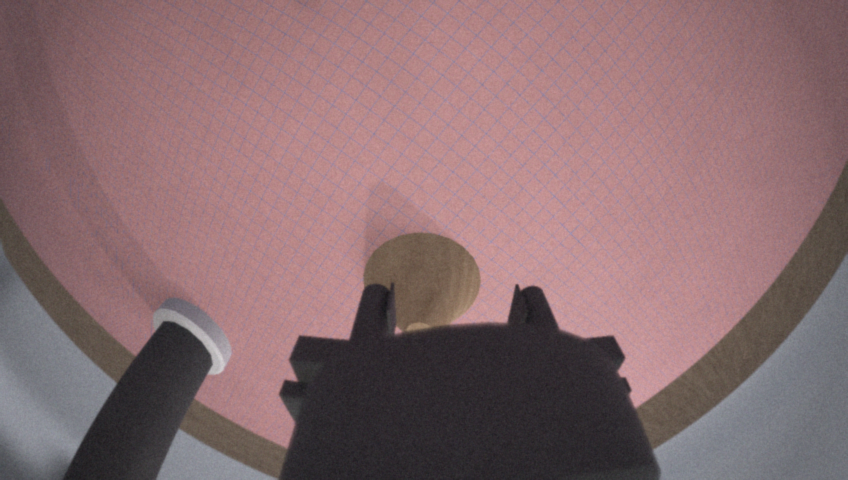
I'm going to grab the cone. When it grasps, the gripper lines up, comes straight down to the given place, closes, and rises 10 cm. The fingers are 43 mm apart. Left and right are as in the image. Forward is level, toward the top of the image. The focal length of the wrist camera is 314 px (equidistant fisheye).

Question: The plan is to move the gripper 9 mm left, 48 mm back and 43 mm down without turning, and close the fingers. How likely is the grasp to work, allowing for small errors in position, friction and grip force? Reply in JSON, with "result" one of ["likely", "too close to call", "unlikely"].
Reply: {"result": "too close to call"}
